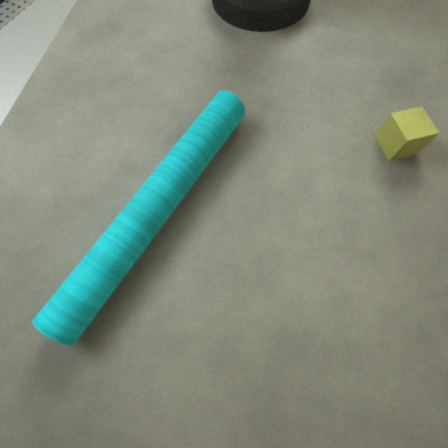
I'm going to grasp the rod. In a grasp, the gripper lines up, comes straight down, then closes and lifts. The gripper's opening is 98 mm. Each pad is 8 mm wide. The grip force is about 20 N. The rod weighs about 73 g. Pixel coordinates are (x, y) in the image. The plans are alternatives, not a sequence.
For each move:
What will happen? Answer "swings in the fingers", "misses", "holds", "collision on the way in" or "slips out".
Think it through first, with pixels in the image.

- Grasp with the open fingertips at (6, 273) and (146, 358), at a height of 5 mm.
Way in: clear.
The fingers overlap it by 19 mm from their tips.
Width at the pads: 24 mm
Once gripped, the pads press on it about 5° from head-on.
Weight: about 73 g
Center of mass: (155, 201), 78 mm horizontally from the middle of where it's gripped
The pads can hold that.
Answer: holds

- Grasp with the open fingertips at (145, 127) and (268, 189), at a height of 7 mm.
Way in: clear.
The fingers overlap it by 17 mm from their tips.
Width at the pads: 24 mm
Once gripped, the pads press on it head-on.
Weight: about 73 g
Center of mass: (155, 201), 46 mm horizontally from the middle of where it's gripped
The pads can hold that.
Answer: holds
